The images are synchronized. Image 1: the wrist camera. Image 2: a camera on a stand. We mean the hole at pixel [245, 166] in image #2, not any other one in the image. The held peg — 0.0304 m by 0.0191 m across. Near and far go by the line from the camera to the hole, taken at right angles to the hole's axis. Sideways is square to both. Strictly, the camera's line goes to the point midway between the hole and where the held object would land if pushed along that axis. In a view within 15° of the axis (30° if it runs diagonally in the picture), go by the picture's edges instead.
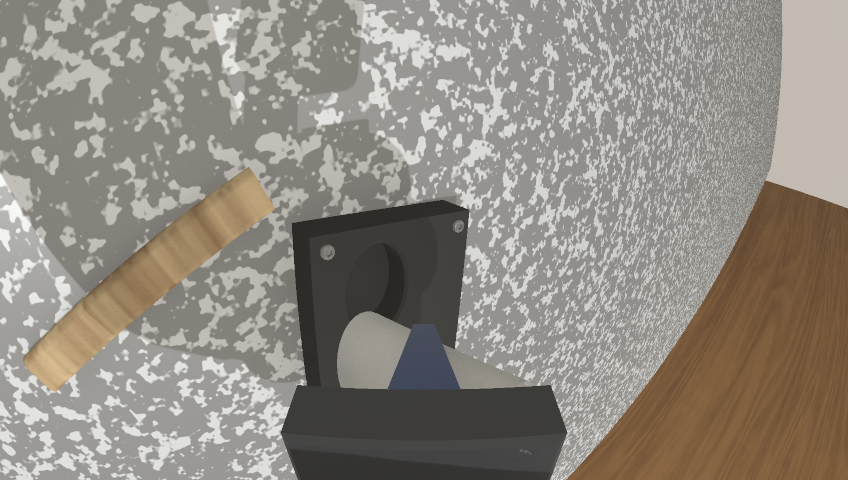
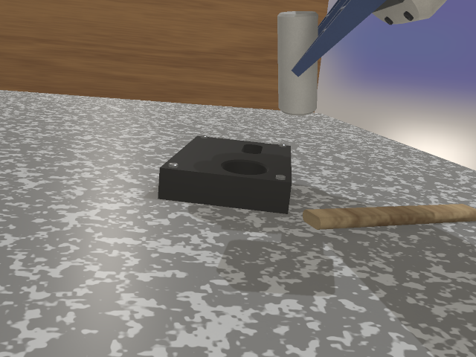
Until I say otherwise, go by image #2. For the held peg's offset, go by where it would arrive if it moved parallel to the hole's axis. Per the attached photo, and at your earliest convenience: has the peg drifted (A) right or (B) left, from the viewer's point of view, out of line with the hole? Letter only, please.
A
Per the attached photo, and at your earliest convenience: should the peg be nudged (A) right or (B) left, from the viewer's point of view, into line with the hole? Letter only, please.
B
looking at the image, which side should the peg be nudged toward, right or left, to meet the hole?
left
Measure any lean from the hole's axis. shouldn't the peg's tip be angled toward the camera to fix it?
yes
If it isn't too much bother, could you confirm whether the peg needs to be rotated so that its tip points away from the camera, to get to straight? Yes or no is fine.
No
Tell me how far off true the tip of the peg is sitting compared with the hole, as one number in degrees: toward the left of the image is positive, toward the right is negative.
-7°
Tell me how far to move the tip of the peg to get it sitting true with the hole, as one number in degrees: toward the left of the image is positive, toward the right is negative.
7°
